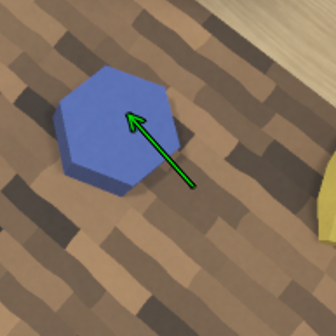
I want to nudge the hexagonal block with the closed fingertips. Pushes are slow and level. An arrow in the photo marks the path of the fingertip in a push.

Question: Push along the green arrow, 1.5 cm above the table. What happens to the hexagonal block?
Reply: It slides, and turns counterclockwise by about 35° (seen from above).
